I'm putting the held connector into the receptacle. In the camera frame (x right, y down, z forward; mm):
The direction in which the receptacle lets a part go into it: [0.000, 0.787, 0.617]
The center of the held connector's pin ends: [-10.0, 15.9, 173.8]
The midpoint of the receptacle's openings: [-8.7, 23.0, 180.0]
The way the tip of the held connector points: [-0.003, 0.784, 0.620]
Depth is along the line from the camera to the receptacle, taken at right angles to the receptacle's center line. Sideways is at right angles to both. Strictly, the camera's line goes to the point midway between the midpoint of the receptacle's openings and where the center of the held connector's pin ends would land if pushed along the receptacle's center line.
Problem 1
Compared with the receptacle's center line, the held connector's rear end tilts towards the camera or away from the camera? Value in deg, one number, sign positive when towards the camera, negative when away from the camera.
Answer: 0

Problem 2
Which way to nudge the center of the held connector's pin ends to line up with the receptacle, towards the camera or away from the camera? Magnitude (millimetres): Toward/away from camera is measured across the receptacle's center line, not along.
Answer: 0 mm

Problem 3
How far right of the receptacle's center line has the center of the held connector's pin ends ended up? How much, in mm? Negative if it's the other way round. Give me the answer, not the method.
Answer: -1
